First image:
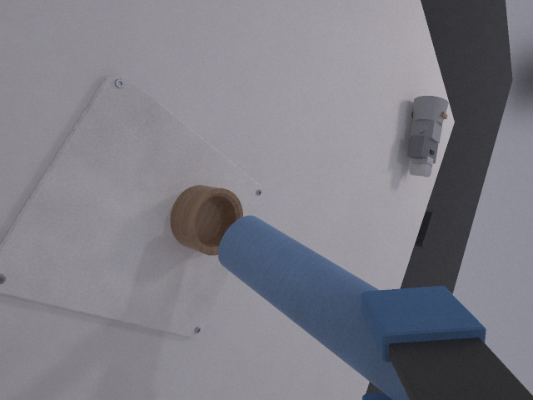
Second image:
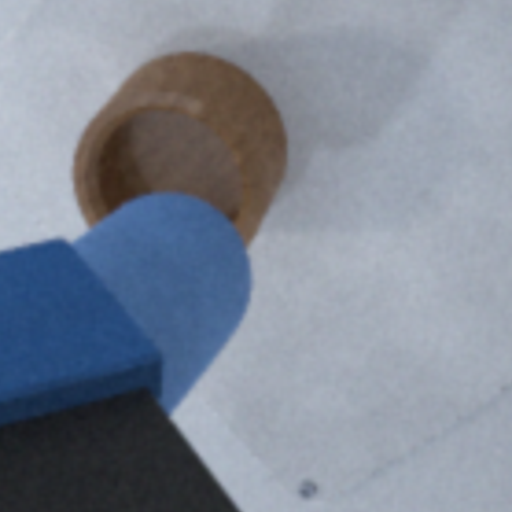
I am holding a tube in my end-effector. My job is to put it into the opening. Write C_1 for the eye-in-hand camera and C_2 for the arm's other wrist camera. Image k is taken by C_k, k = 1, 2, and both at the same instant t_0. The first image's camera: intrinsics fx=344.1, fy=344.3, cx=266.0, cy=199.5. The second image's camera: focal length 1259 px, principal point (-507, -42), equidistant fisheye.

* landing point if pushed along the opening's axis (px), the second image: (222, 191)
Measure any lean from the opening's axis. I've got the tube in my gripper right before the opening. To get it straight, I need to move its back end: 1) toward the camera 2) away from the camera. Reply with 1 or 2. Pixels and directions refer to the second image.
2
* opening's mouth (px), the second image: (166, 188)
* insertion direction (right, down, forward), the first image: [-0.72, -0.13, 0.68]
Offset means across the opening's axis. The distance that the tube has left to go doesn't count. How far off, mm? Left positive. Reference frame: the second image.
-8.8 mm
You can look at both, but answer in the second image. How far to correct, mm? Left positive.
8.8 mm
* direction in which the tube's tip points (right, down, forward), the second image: [0.72, -0.04, 0.69]
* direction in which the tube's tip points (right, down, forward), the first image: [-0.70, -0.38, 0.60]
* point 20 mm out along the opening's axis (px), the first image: (243, 228)
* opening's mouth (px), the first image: (218, 222)
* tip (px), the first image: (241, 242)
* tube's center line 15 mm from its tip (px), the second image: (139, 307)
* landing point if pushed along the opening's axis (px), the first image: (202, 230)
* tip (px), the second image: (168, 279)
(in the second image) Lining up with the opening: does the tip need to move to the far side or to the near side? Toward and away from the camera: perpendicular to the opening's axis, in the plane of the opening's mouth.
far side
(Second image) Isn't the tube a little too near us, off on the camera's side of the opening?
Yes
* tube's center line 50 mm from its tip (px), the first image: (330, 302)
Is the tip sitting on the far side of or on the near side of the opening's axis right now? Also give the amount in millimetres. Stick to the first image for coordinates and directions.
near side, 8.5 mm
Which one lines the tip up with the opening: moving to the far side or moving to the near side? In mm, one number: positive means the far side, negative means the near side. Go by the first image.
8.5
